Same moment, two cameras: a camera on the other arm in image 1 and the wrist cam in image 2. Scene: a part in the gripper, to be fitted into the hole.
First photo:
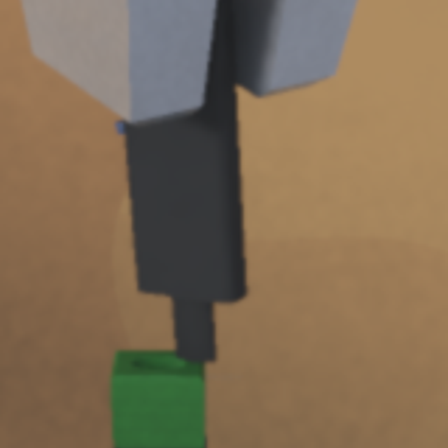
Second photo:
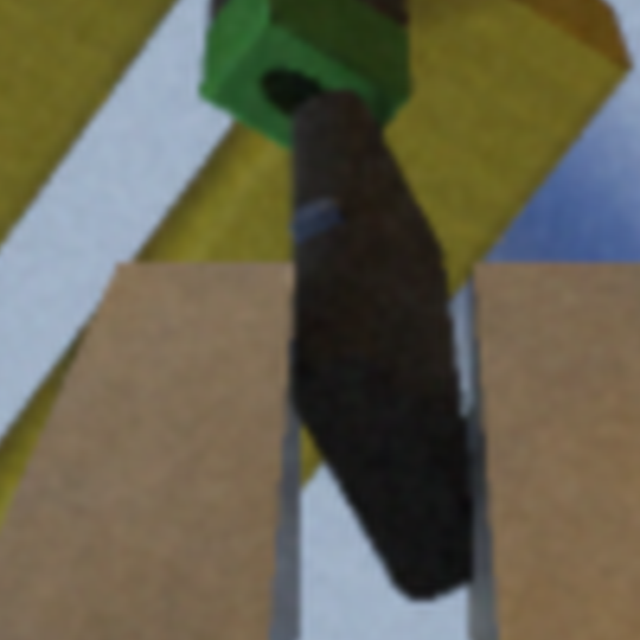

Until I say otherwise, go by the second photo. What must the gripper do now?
Swing the part's rear end 7° away from the viewer, pivoting on its tip. Roll it 29° anticlockwise, as seen from its rear end. Move the part 2.7 mm to the left and 1.8 mm toward the viewer. Then guide it straight in.
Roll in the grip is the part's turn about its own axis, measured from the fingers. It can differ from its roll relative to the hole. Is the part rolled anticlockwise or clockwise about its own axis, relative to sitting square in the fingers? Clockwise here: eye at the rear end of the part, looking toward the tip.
Anticlockwise
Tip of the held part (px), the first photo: (196,358)
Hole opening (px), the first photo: (158,362)
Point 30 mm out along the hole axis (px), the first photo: (148,6)
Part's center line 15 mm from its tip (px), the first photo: (184,185)
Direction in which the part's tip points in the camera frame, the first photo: [0.05, 0.89, 0.45]
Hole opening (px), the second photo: (305,100)
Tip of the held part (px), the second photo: (365,138)
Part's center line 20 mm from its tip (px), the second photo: (379,337)
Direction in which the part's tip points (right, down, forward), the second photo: [-0.03, -0.28, 0.96]
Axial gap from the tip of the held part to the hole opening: 0.4 mm
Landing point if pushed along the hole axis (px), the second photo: (365,134)
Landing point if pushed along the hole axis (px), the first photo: (196,362)
